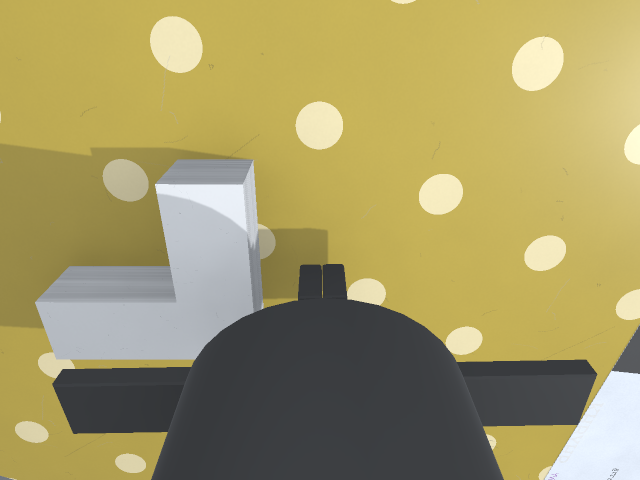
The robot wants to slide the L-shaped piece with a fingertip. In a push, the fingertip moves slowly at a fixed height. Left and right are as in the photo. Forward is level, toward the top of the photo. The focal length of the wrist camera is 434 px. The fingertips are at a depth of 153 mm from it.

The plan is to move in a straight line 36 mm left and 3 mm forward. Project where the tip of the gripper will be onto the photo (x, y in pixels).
(219, 289)

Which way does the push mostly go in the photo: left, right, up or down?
left

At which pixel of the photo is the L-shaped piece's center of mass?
(179, 283)

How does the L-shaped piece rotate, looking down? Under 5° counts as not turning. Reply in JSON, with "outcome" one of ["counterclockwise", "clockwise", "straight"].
{"outcome": "straight"}
